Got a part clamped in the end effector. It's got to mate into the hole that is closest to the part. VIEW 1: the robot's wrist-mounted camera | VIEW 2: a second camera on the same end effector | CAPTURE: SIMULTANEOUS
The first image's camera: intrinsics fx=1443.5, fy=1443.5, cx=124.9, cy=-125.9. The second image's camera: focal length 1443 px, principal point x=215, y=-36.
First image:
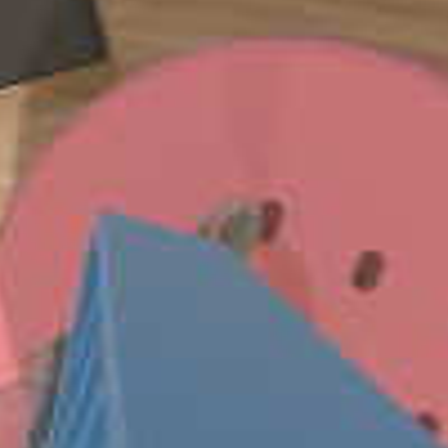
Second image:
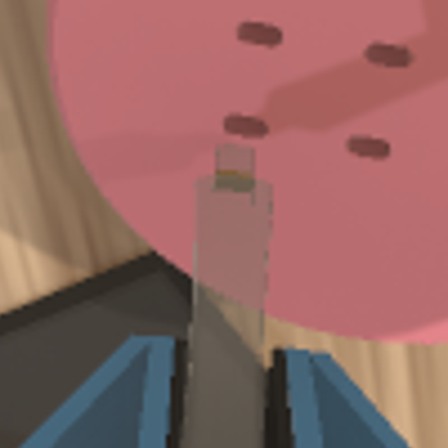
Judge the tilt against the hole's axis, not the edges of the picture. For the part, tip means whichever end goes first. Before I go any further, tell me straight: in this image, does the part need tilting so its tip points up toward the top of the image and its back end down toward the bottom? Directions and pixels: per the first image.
No

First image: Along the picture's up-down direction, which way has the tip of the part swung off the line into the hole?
Upward

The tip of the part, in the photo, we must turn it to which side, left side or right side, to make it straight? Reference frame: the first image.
left

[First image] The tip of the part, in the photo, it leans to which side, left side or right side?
right

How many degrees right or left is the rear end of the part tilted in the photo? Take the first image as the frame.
6° left.

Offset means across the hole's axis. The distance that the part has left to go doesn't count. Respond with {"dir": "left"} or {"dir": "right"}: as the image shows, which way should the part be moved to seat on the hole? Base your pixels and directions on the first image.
{"dir": "right"}

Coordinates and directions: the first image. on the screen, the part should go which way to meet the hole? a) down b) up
a

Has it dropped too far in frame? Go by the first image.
No
